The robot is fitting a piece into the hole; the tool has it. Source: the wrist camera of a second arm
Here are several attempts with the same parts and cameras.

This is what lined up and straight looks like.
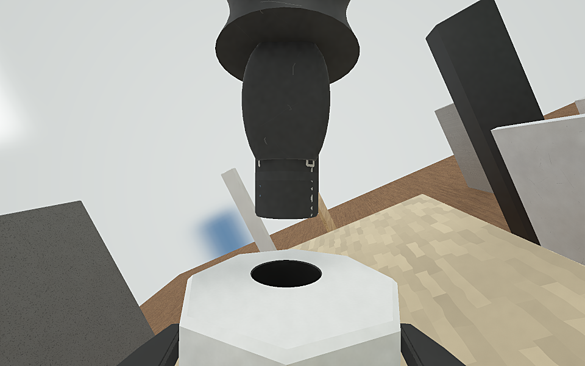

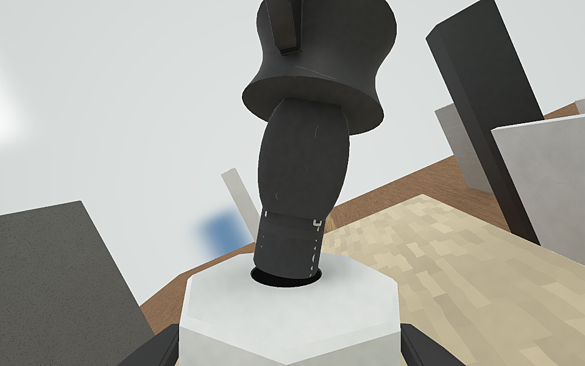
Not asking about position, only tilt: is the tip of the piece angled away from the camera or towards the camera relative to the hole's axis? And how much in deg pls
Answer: Towards, 3°

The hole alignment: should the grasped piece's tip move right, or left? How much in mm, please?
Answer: Right, 0.5 mm

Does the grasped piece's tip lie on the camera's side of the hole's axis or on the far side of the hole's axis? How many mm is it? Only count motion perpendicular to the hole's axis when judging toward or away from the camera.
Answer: Camera's side, 2.1 mm

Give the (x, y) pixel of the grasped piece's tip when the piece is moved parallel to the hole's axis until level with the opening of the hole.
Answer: (284, 273)

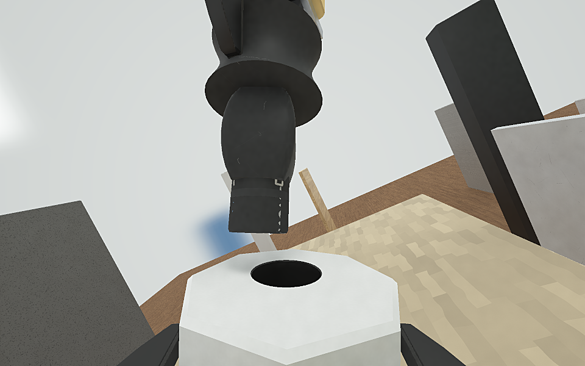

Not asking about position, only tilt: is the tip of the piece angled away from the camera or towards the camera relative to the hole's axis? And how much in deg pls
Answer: Towards, 13°

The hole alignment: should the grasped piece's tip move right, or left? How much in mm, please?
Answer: Right, 10.3 mm

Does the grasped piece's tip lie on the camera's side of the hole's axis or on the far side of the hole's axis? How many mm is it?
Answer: Far side, 5.5 mm

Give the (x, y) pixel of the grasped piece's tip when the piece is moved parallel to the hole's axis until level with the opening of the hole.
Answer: (258, 266)

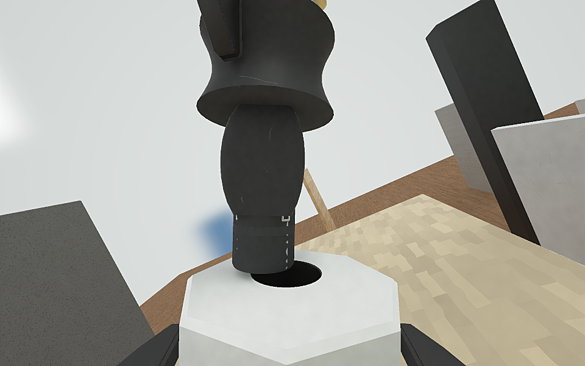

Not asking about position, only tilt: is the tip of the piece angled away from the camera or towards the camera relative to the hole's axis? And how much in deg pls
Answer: Towards, 2°

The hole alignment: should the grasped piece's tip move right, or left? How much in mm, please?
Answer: Right, 8.3 mm

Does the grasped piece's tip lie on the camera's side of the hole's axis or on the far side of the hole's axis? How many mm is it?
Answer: Far side, 2.9 mm

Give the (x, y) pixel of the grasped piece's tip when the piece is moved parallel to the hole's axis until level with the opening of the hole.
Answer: (263, 269)

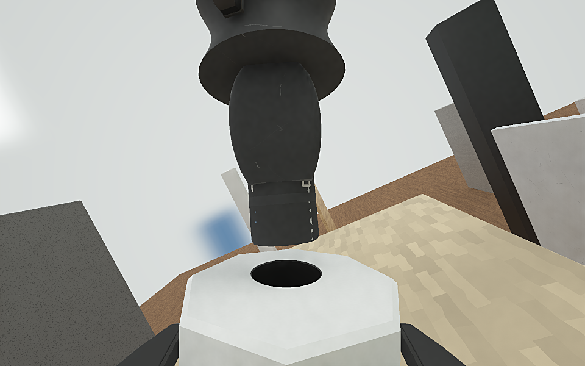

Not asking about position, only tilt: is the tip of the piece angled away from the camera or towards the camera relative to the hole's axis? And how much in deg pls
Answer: Towards, 4°

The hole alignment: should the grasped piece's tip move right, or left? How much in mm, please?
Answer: Right, 0.3 mm

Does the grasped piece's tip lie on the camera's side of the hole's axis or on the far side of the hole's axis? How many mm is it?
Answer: Camera's side, 5.1 mm

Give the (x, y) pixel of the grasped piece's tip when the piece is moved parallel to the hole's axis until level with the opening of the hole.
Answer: (285, 277)

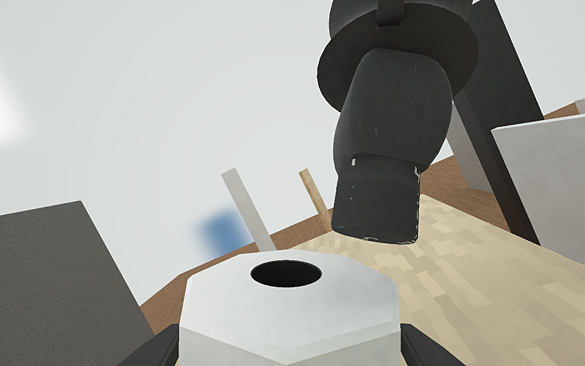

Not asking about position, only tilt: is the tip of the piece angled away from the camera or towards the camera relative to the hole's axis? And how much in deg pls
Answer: Towards, 19°

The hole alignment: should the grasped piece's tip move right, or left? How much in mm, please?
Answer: Left, 25.9 mm

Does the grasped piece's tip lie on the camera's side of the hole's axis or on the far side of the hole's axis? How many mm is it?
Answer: Camera's side, 14.6 mm

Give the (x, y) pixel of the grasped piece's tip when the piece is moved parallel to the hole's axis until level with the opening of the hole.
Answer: (370, 297)
